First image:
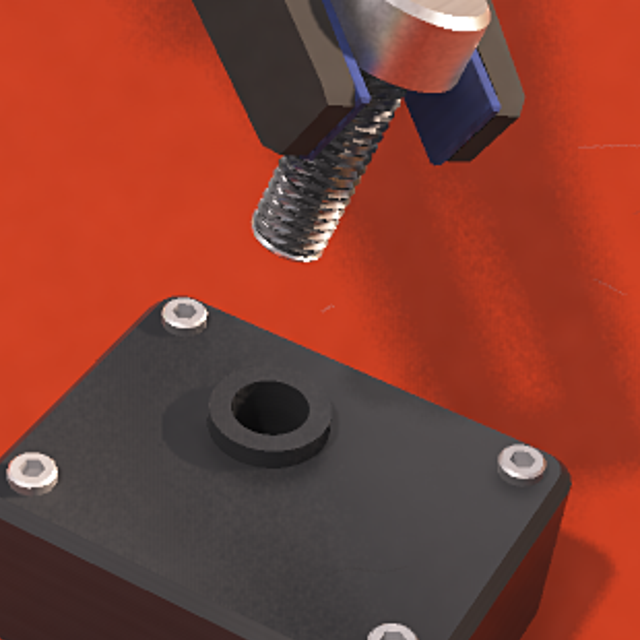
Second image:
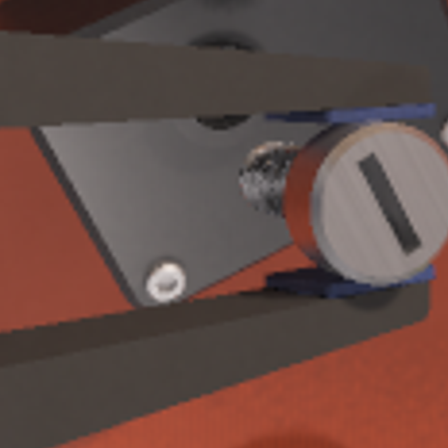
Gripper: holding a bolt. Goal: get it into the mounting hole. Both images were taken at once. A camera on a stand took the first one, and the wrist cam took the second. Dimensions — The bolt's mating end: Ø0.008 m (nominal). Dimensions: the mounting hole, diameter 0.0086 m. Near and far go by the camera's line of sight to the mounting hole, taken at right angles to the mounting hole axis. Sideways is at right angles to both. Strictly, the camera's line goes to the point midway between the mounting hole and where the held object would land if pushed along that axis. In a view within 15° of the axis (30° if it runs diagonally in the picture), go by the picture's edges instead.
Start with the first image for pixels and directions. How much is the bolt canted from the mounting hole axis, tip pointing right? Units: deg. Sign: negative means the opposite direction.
-19

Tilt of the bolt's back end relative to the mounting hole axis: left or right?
right

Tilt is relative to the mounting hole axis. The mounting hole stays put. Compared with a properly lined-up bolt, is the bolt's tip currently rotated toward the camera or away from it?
The tip is rotated 8° toward the camera.

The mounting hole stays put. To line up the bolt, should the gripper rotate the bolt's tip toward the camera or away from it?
Rotate the tip 8° away from the camera.

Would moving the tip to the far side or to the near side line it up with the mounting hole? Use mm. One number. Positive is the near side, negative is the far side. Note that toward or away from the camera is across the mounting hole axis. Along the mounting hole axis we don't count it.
0
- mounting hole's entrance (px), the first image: (270, 407)
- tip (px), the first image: (285, 239)
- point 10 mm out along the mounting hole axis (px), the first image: (276, 338)
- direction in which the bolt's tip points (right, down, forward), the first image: [-0.41, 0.68, 0.61]
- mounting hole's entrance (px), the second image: (224, 98)
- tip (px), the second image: (271, 176)
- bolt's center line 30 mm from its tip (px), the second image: (389, 204)
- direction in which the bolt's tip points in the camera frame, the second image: [-0.52, 0.00, 0.85]
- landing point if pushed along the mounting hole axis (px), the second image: (223, 97)
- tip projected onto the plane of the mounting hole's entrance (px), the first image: (270, 406)

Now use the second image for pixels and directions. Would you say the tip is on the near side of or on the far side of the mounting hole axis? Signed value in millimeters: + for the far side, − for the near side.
0
